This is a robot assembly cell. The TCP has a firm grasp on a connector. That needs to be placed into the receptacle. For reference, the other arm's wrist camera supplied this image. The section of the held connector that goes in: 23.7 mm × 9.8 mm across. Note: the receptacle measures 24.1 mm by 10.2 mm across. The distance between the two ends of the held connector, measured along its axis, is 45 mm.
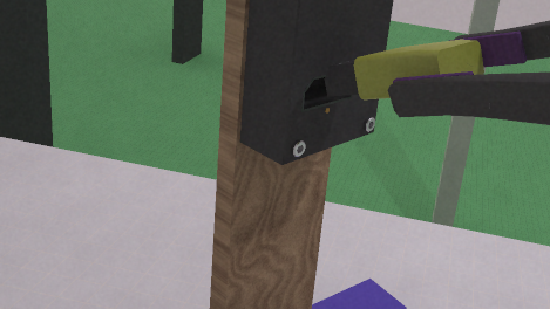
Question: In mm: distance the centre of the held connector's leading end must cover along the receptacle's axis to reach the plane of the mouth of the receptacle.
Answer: 7.9 mm

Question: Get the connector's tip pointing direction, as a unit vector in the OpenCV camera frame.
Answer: [-0.80, 0.05, 0.60]

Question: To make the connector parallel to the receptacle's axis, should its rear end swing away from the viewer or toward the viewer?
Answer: Away

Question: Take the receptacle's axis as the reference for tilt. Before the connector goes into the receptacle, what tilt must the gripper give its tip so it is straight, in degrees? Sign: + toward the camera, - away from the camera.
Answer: +8.3°

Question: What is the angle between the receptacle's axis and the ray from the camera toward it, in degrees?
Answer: 51.7°

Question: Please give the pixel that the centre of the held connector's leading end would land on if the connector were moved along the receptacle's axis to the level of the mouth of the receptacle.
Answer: [331, 69]

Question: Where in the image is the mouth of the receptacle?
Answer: [329, 89]

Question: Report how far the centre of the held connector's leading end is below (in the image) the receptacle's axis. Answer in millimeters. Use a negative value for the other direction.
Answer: -6.8

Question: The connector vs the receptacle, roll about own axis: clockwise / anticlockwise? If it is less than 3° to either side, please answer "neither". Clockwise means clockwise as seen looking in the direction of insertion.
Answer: neither

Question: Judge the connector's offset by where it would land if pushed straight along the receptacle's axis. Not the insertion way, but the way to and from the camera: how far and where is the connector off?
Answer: 3.5 mm too close to the camera

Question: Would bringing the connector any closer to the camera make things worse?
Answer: Yes

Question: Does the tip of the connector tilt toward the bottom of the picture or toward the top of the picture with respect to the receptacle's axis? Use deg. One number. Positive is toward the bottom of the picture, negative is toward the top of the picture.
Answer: 20.1

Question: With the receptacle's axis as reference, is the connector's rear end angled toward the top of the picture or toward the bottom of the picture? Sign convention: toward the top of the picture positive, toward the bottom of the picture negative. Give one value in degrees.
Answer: 20.1

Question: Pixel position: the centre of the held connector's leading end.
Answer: [347, 75]

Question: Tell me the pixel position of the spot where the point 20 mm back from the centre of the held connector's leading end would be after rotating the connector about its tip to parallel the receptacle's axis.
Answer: [393, 94]
